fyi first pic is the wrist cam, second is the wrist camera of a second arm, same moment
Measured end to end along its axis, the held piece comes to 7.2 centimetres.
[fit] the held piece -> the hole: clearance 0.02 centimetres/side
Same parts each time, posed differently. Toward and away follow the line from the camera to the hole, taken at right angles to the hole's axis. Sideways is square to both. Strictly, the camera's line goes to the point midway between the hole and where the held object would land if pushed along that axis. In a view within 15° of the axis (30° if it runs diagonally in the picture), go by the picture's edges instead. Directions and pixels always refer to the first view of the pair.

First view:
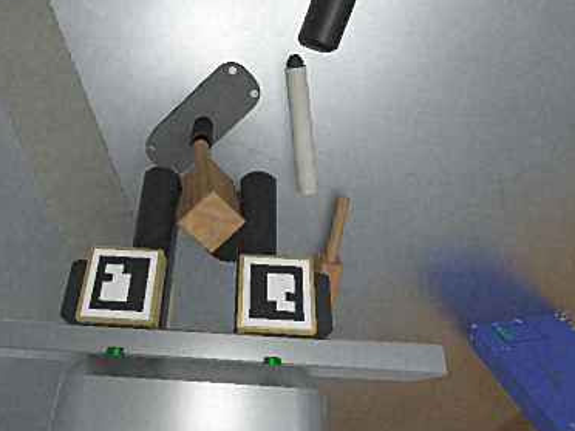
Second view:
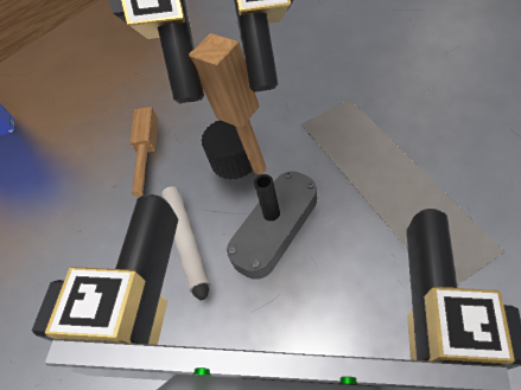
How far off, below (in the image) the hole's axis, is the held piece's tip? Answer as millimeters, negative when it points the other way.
-1.5

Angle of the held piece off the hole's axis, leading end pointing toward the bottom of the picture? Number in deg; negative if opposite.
0

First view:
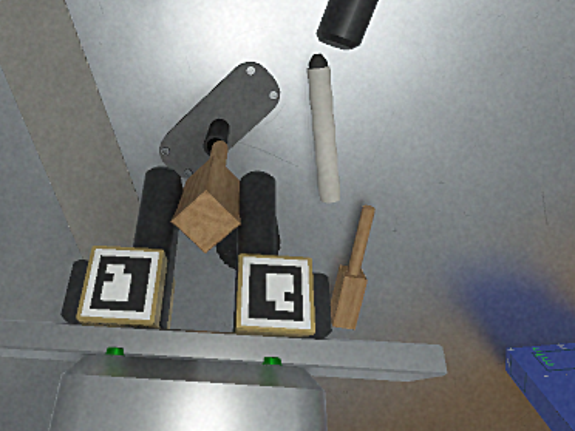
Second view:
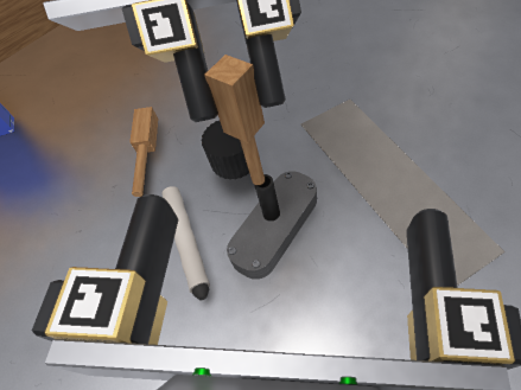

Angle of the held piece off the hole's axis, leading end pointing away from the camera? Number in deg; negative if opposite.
0

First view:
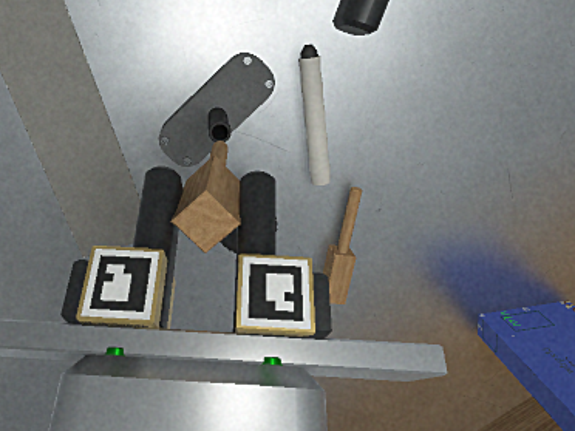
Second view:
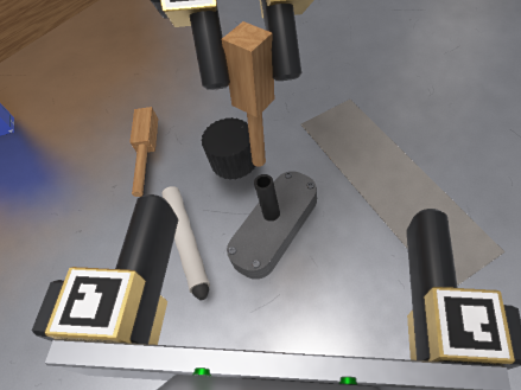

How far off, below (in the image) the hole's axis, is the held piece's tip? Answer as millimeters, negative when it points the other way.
3.8

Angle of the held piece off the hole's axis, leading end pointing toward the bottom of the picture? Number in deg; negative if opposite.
0

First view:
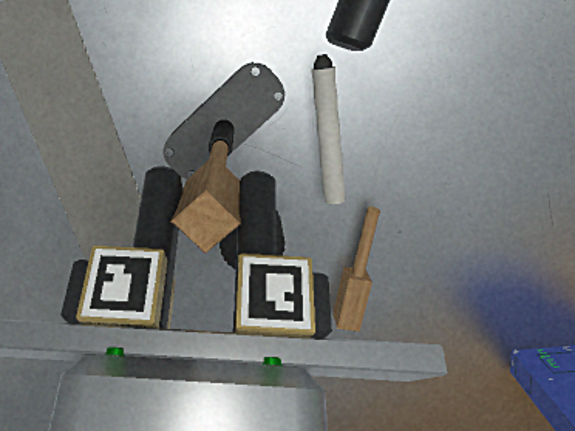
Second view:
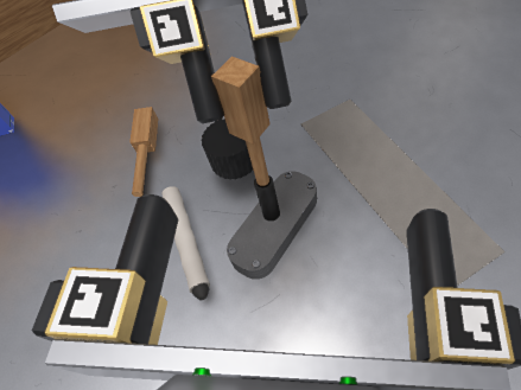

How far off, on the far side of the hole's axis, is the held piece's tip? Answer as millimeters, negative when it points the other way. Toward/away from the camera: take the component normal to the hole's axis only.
0.0

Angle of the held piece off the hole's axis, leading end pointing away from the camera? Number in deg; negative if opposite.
0

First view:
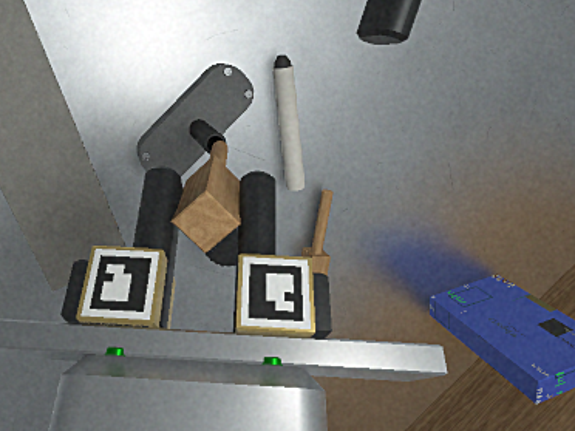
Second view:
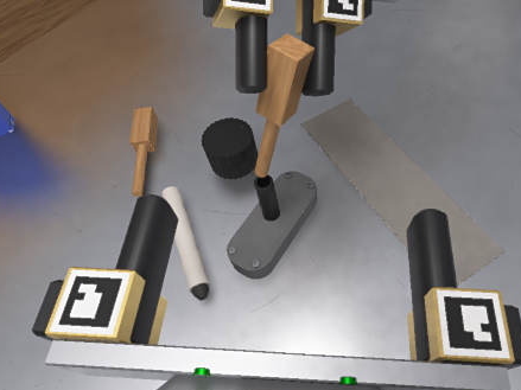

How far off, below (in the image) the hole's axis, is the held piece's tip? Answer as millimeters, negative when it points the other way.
-0.2

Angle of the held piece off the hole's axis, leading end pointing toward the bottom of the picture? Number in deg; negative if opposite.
-1

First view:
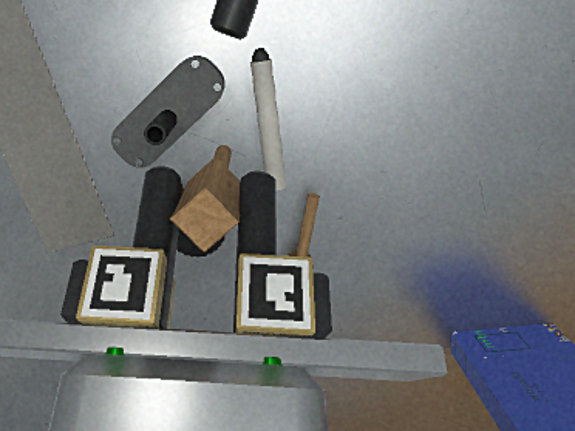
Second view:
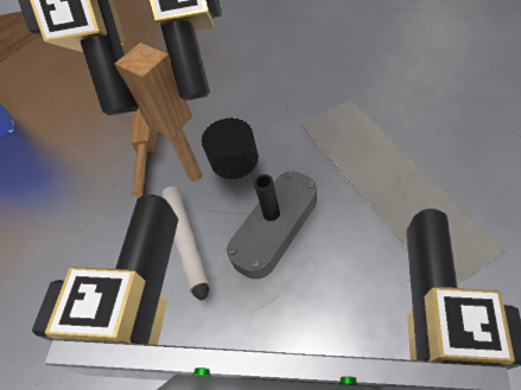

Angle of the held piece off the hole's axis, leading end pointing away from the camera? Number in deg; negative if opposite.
1
